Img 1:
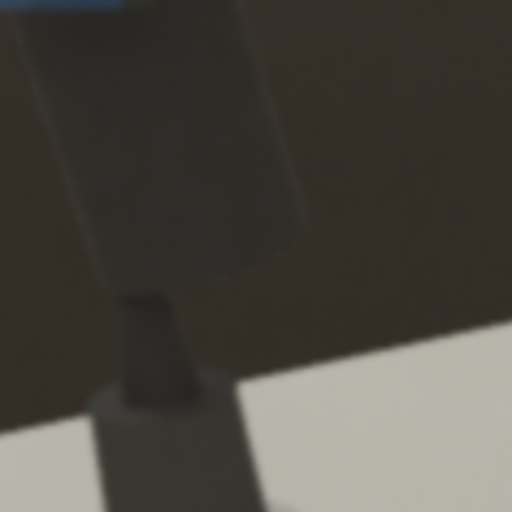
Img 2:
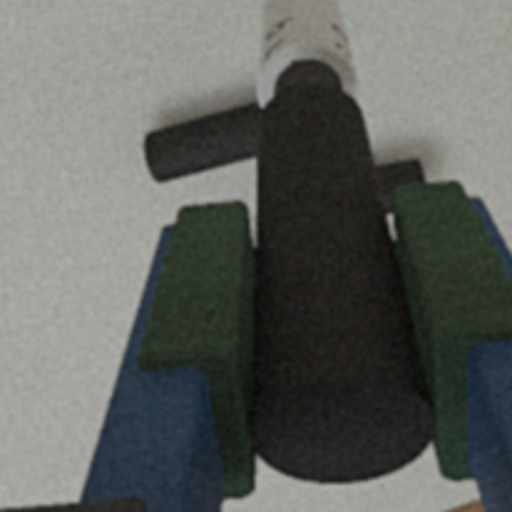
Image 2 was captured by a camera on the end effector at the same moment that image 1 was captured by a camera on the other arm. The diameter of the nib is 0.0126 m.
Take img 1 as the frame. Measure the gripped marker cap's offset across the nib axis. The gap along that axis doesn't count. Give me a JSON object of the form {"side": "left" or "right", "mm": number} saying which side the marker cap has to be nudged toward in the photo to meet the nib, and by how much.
{"side": "left", "mm": 5}
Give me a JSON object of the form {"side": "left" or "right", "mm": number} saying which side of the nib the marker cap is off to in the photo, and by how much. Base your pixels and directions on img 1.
{"side": "right", "mm": 5}
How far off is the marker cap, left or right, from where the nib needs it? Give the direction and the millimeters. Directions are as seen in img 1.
5 mm right
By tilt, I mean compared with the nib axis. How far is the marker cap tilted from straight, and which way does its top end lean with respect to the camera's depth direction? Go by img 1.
1.8 degrees, top end away from the camera
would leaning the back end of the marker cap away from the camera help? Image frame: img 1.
no
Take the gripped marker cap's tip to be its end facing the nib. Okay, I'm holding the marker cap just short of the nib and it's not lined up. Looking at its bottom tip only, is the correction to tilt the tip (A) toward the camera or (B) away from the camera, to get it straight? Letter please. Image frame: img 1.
B
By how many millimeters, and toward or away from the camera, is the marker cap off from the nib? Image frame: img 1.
1 mm toward the camera.
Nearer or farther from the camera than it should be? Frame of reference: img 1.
nearer
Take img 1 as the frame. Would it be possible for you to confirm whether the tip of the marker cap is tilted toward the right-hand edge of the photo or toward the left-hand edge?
It is tilted toward the right-hand edge.
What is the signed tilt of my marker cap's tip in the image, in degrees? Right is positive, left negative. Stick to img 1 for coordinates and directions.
7.3°
